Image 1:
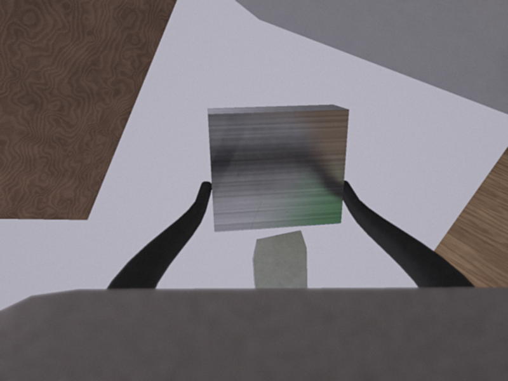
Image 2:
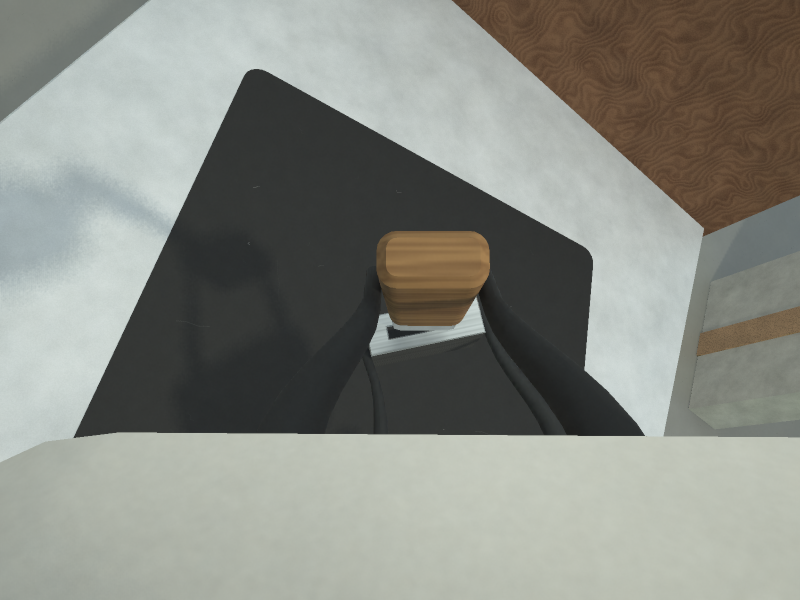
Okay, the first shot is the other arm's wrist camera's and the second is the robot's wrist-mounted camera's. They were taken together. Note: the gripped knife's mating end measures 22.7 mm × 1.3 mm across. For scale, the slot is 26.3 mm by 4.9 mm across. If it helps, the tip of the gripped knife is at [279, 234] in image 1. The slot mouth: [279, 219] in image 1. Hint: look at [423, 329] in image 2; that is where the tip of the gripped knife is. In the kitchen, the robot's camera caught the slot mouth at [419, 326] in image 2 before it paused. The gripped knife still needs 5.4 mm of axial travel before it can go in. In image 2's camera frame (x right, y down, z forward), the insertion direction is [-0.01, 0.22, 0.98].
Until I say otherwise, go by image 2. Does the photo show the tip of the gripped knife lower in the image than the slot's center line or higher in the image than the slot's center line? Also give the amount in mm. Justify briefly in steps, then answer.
Tip at [423, 329], slot at [419, 326]
Gap along the axis ≈ 5.4 mm
Pushed straight in, it lands at [422, 331]
Its miss has a component of 5.5 px down in the image
Scale that way ≈ 2.45 px/mm
Offset = 5.5 / 2.45 = 2.2 mm
Final answer: 2.2 mm lower
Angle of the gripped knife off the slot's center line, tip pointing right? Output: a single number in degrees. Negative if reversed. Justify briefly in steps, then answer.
Tip at [423, 329]
50 mm back along its center line: [426, 309]
If it were straight, that would be at [431, 302]
The difference has a component of 5.4 px left
At about 3.24 px/mm, that's 5.4 / 3.24 = 1.7 mm
Its rear end leans asin(1.7 / 50) = 2° that way, so its tip points right
Final answer: 2
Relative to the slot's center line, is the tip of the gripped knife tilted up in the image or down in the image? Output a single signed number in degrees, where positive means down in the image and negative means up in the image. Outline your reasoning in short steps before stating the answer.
Tip at [423, 329]
50 mm back along its center line: [426, 309]
If it were straight, that would be at [431, 302]
The difference has a component of 6.9 px down in the image
At about 3.18 px/mm, that's 6.9 / 3.18 = 2.2 mm
Its rear end leans asin(2.2 / 50) = 3° that way, so its tip points up in the image
Final answer: -3
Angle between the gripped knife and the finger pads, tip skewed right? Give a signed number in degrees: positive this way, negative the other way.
2
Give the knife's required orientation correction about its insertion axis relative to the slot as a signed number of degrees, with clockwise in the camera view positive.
-12°
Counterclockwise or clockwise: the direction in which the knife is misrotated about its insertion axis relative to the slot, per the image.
clockwise
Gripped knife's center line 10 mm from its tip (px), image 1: [280, 258]
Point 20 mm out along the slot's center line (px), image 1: [279, 264]
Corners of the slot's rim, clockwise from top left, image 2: [386, 327], [450, 314], [453, 325], [389, 338]
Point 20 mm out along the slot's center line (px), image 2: [422, 317]
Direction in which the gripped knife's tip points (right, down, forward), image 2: [0.02, 0.17, 0.98]
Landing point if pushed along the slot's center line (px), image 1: [279, 222]
